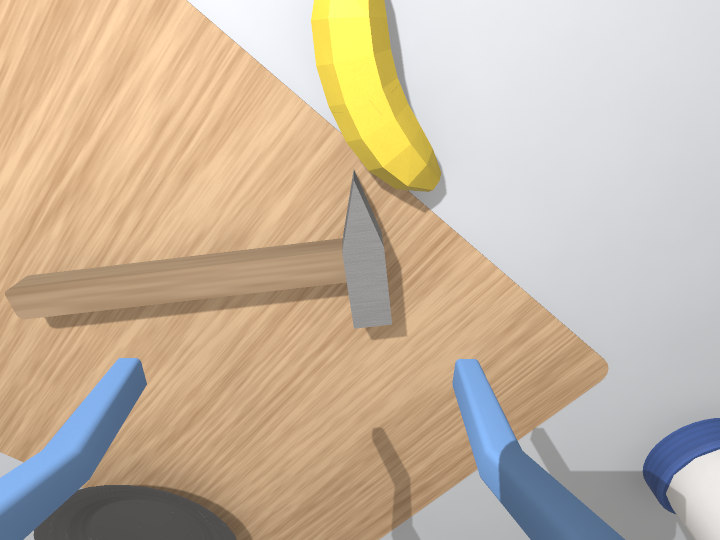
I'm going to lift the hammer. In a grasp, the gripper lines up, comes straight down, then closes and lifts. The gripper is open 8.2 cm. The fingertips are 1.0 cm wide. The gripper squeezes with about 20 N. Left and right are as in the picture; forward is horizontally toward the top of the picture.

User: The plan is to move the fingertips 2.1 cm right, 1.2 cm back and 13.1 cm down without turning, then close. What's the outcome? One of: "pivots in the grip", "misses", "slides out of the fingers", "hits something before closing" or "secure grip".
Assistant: secure grip
